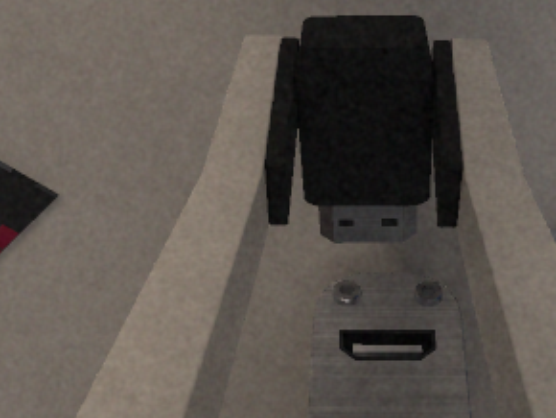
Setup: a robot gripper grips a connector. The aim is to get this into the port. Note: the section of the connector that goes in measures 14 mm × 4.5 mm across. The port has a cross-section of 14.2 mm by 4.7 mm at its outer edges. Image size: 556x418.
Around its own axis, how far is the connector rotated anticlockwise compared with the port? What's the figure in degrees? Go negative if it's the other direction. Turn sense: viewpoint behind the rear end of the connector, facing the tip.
0
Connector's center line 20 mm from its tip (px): [365, 125]
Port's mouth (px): [387, 345]
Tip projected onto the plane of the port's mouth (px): [366, 338]

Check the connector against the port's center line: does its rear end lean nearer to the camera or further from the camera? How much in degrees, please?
1 deg further
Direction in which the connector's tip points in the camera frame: [0.01, 0.79, 0.62]
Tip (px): [368, 232]

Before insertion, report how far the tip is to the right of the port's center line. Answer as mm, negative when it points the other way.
-3.5

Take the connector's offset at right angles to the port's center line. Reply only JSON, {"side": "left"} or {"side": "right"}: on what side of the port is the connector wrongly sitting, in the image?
{"side": "left"}
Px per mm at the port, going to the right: 6.2

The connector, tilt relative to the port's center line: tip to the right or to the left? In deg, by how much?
2 deg right

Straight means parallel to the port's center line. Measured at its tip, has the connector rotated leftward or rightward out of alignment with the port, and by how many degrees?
Rightward, 2°

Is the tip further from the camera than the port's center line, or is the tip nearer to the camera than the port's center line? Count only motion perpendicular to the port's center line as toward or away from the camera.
Further
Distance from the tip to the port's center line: 3.6 mm
